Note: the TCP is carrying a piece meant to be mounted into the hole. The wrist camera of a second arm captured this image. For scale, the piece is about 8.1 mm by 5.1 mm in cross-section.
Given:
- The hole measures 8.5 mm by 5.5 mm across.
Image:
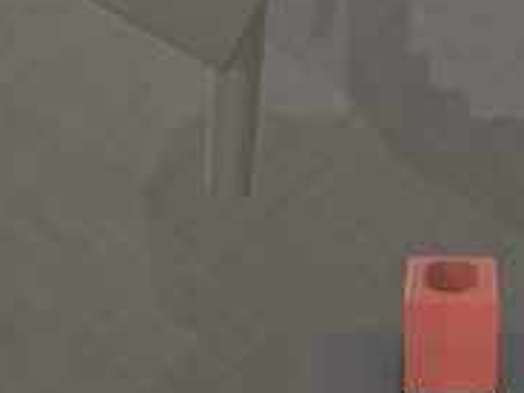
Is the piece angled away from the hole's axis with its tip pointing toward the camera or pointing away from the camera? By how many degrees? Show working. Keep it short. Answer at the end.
If it were straight, the piece would be seen about 74° from end-on
It's seen about 65° from end-on
Its tail end leans 74 - 65 = 9° toward the camera, so its tip points away from the camera
Answer: 9° away

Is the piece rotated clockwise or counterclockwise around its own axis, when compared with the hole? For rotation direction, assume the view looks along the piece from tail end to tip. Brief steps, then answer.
Across its tip, its midline runs from (205, 184) to (255, 188)
Matched to the hole, that would run from (205, 183) to (254, 190)
So it's rolled about 8° counterclockwise
Answer: Counterclockwise

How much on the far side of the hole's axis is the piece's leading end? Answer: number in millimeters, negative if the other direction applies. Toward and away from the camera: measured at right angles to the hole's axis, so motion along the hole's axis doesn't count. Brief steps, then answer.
Tip at (230, 186), hole at (451, 276)
Gap along the axis ≈ 1.8 mm
Pushed straight in, it lands at (231, 203)
Its miss has a component of 77.2 px away from the camera
Scale that way ≈ 3.29 px/mm
Offset = 77.2 / 3.29 = 23.5 mm
Answer: +23.5

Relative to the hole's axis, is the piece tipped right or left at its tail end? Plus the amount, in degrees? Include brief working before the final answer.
Tip at (230, 186)
10 mm back along its center line: (236, 95)
If it were straight, that would be at (224, 90)
The difference has a component of 13.1 px right
At about 10.14 px/mm, that's 13.1 / 10.14 = 1.3 mm
Its tail end leans asin(1.3 / 10) = 7° that way, so its tip points left
Answer: 7° right

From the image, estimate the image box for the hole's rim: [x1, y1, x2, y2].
[420, 260, 482, 293]

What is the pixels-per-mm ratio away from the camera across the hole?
4.1

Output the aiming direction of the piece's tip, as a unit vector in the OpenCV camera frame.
[-0.15, 0.85, 0.51]

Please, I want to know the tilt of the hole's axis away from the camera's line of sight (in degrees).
70

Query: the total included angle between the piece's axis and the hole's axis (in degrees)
11
